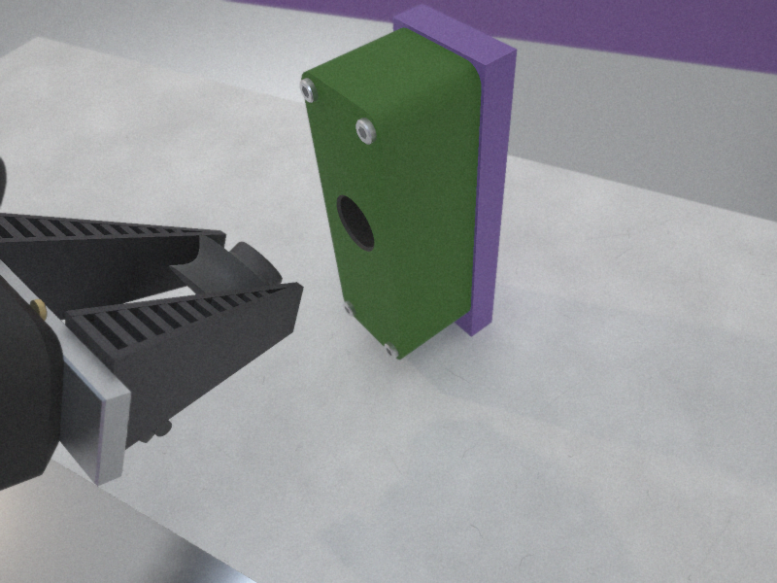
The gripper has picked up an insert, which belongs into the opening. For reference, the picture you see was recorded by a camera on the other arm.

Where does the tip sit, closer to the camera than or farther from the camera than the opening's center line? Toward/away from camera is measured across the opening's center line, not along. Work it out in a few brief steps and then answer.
Tip at (261, 260), opening at (355, 223)
Gap along the axis ≈ 32.2 mm
Pushed straight in, it lands at (341, 215)
Its miss has a component of 7.4 px farther from the camera
Scale that way ≈ 1.08 px/mm
Offset = 7.4 / 1.08 = 6.9 mm
So: farther

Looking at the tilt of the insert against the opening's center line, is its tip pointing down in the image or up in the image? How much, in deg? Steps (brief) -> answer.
Tip at (261, 260)
10 mm back along its center line: (240, 283)
If it were straight, that would be at (234, 276)
The difference has a component of 8.9 px down in the image
At about 3.15 px/mm, that's 8.9 / 3.15 = 2.8 mm
Its tail end leans asin(2.8 / 10) = 16° that way, so its tip points up in the image
So: 16 degrees up

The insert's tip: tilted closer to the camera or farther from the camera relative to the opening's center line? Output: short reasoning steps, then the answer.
Tip at (261, 260)
10 mm back along its center line: (240, 283)
If it were straight, that would be at (234, 276)
The difference has a component of 0.3 px farther from the camera
At about 0.56 px/mm, that's 0.3 / 0.56 = 0.5 mm
Its tail end leans asin(0.5 / 10) = 3° that way, so its tip points closer to the camera
So: closer
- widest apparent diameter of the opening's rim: 58 px
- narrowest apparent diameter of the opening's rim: 21 px
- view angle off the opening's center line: 68 degrees
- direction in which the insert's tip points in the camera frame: [0.63, -0.73, 0.26]
